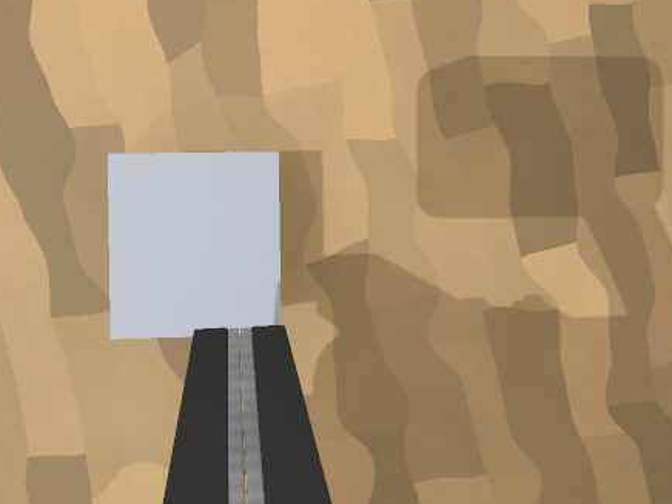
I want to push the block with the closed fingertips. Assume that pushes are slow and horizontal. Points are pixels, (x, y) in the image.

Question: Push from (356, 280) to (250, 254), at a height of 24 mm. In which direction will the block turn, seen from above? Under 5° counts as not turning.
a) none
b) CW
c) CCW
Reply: a

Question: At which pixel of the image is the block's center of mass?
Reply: (200, 241)
